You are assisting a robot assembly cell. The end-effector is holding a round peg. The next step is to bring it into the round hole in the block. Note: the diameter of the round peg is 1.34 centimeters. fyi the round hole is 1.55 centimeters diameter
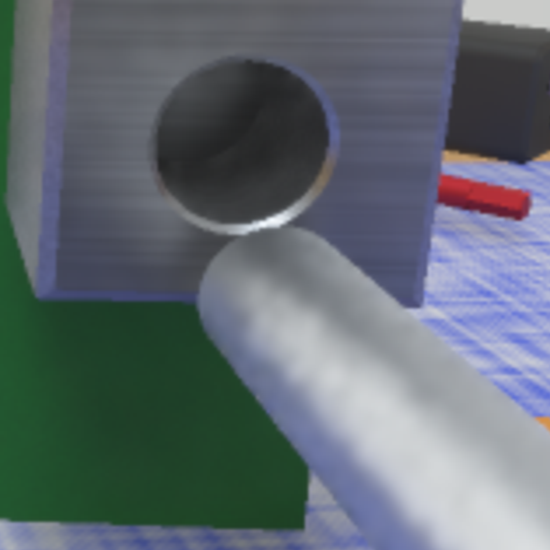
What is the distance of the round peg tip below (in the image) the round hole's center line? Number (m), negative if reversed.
0.013
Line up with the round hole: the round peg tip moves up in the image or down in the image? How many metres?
Up, 0.013 m
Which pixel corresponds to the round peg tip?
[272, 296]
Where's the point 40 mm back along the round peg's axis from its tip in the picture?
[490, 524]
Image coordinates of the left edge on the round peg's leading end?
[198, 296]
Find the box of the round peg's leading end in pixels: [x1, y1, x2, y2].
[198, 226, 347, 364]
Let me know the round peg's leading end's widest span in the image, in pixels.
153 px
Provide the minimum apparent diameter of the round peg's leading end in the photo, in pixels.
134 px
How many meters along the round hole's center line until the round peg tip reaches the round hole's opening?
0.005 m
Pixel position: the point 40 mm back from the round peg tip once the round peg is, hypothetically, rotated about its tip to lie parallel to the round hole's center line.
[446, 521]
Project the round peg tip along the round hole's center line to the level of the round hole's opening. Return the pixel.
[258, 277]
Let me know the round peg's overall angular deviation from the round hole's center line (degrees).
3.9 deg
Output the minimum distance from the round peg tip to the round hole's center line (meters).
0.013 m
